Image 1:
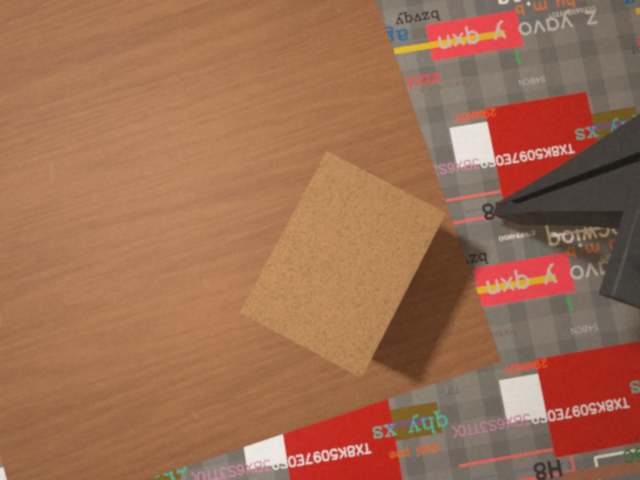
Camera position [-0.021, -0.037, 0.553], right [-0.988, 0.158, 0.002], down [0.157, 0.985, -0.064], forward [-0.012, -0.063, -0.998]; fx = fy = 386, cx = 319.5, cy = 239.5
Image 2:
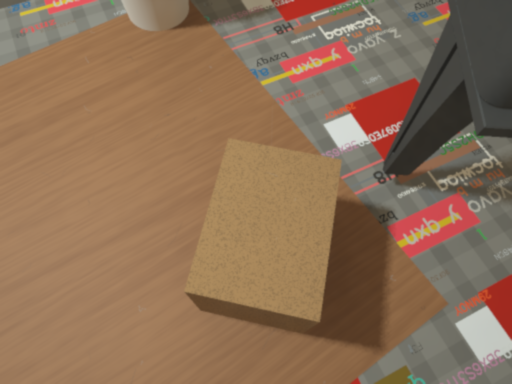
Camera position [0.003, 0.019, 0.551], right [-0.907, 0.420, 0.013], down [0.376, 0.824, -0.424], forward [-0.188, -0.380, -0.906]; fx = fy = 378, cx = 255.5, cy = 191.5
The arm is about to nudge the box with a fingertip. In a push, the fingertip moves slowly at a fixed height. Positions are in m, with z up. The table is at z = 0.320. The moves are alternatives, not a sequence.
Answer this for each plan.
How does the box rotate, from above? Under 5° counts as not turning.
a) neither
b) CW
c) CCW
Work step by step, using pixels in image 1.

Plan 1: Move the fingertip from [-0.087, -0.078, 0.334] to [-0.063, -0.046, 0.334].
Center of mass: [340, 262]
Path: [421, 176] to [390, 236]
Looking along the push, its line passes 0.019 m left of the center of mass.
Pushing on the left turns it clockwise.
Answer: b

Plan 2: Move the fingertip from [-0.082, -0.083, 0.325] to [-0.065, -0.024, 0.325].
Center of mass: [340, 262]
Path: [408, 171] to [396, 274]
Looking along the push, its line passes 0.035 m left of the center of mass.
Pushing on the left turns it clockwise.
Answer: b
